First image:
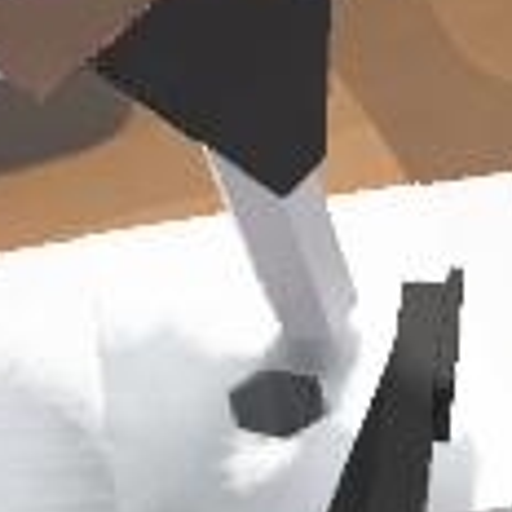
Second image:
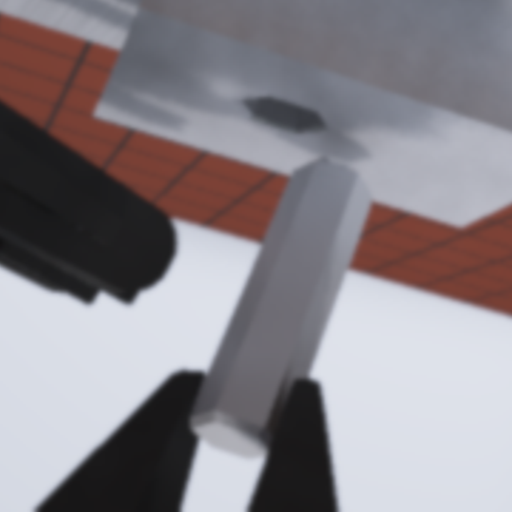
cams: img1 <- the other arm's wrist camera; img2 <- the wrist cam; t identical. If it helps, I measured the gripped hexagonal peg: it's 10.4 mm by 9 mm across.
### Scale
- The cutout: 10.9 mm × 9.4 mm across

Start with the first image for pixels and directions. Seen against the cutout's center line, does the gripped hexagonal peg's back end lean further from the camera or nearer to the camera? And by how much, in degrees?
9.7 degrees nearer
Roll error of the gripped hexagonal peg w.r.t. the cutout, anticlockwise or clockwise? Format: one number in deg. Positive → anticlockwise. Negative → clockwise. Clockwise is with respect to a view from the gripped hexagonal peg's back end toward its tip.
+12.3
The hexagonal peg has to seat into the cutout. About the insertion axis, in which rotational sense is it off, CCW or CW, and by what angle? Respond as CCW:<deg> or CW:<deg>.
CCW:12.3
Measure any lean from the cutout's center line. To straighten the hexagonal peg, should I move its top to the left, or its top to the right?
Top to the right
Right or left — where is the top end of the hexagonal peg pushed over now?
It is pushed over to the left.
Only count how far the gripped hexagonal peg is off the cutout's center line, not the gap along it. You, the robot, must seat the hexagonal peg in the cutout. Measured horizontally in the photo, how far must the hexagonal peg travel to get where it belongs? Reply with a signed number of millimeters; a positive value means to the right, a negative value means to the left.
-4.8 mm
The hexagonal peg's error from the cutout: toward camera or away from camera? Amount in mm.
Away from camera, 10.1 mm.
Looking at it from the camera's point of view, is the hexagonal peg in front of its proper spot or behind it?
behind
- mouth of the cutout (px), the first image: [278, 400]
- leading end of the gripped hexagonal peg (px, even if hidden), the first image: [315, 308]
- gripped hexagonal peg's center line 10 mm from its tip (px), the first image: [293, 250]
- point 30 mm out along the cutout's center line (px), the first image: [256, 170]
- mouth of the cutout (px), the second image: [282, 115]
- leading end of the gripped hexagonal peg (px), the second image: [335, 178]
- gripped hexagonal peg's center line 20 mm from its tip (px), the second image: [272, 338]
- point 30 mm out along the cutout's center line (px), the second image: [193, 396]
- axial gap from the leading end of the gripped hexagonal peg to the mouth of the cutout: 3.5 mm
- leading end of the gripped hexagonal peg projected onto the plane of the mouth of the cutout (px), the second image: [343, 150]
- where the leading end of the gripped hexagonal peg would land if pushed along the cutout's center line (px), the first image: [317, 331]
